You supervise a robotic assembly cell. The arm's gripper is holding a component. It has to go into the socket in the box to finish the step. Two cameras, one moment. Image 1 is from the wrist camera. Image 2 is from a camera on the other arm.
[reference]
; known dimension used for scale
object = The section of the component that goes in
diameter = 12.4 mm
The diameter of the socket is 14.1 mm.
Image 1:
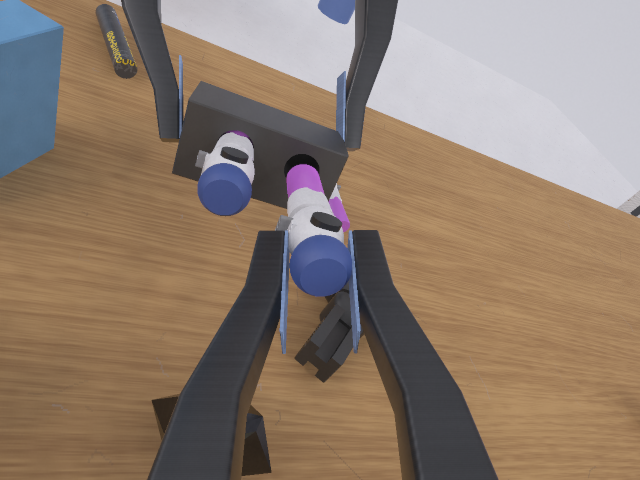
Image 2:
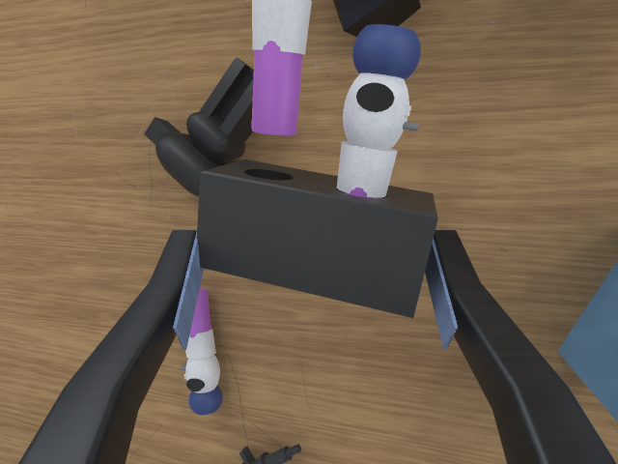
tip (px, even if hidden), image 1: (302, 179)
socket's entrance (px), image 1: (301, 170)
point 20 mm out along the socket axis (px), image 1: (303, 193)
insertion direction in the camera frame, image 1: [-0.07, -0.55, 0.83]
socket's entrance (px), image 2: (268, 174)
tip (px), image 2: (274, 132)
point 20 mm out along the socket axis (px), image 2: (276, 101)
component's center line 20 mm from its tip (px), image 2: (278, 53)
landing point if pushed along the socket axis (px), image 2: (269, 175)
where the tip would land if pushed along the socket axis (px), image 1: (301, 166)
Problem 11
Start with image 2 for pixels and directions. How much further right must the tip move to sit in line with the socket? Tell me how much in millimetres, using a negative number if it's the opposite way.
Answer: -0.2
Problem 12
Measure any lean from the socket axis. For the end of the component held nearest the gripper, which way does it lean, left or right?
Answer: left
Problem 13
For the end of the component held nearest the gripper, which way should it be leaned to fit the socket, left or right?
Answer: right
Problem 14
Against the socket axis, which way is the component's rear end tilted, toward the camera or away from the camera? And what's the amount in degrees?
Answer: 1° toward
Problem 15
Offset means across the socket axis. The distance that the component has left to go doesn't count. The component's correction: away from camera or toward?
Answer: Away from the camera.
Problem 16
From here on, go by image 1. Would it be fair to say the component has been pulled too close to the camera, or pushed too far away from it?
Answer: pulled
